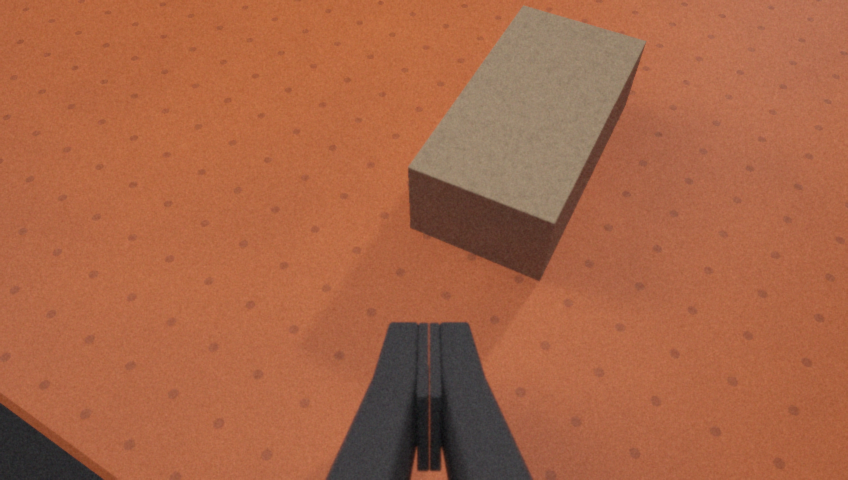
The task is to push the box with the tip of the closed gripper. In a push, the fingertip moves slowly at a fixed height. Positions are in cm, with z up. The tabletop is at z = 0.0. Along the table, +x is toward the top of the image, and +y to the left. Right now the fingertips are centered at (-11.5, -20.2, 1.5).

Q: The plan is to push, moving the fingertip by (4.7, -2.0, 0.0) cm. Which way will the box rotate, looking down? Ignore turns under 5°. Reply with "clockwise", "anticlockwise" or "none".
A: none

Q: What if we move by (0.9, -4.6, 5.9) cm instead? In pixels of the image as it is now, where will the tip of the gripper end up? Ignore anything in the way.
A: (666, 180)

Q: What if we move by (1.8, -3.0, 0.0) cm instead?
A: (537, 296)

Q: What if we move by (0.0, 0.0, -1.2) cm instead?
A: (429, 375)

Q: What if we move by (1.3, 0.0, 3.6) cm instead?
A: (428, 233)
